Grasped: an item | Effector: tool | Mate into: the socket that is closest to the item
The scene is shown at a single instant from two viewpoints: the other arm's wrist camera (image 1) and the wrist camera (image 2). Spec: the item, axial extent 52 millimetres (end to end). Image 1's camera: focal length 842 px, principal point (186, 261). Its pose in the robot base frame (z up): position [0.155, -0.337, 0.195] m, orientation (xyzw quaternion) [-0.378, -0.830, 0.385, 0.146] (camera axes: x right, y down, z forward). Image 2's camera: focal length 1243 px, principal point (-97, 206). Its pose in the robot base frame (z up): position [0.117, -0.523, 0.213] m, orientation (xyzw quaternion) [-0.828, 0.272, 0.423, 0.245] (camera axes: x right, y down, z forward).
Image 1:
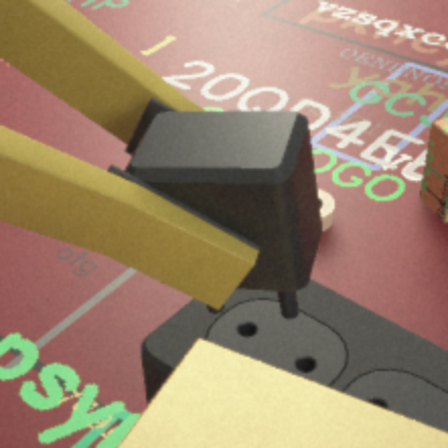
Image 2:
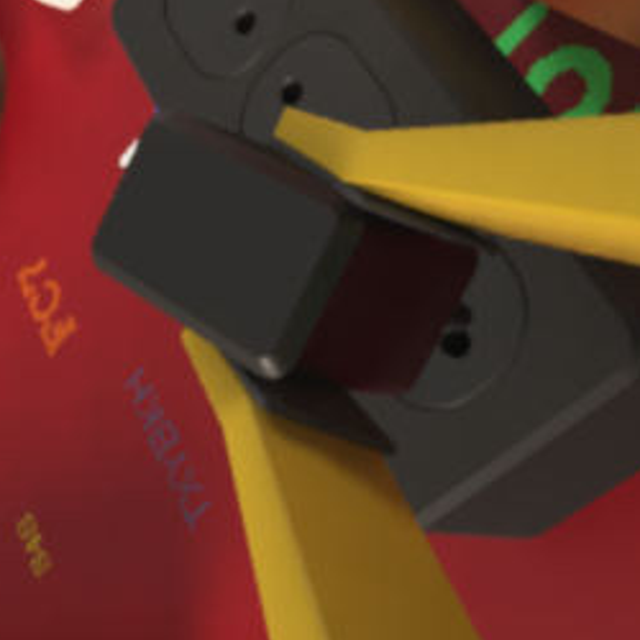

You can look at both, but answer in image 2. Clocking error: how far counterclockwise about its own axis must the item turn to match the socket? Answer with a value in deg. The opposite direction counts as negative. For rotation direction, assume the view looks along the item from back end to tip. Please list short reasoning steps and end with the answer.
Across its tip, its midline runs from (398, 299) to (410, 275)
Matched to the socket, that would run from (393, 295) to (415, 279)
So it's rolled about 26° counterclockwise
Answer: -26
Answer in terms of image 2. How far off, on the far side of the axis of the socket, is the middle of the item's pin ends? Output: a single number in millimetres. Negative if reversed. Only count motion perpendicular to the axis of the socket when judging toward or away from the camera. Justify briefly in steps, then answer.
Image 2: tip at (404, 287), socket at (423, 295)
Image 1: tip at (252, 311), socket at (275, 346)
Let g be the gap along the axis, d the offset away from image 2's camera, and s the offset downward in image 2
s ≈ -0.6 mm
In image 2 it looks 2.9 mm out along the axis: 0.58 g + 0.81 d = 2.9
In image 1 it looks -5.9 mm across the axis (right is positive): 1.0 d - 0.06 s = -5.9
Solving: g = 13.3 mm, d = -5.9 mm
Answer: -5.9
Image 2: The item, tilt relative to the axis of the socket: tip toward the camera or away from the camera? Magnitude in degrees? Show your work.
Tip at (404, 287)
50 mm back along its center line: (215, 236)
If it were straight, that would be at (167, 233)
The difference has a component of 43.4 px toward the camera
At about 5.55 px/mm, that's 43.4 / 5.55 = 7.8 mm
Its back end leans asin(7.8 / 50) = 9° that way, so its tip points away from the camera
Answer: Away, 9 degrees
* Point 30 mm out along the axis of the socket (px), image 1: (278, 259)
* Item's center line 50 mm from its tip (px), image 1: (216, 147)
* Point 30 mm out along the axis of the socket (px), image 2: (300, 268)
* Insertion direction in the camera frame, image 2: [0.84, 0.18, 0.52]
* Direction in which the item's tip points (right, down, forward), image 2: [0.74, 0.17, 0.65]
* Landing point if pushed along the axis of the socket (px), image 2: (457, 299)
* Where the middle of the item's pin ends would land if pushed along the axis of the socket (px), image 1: (252, 348)
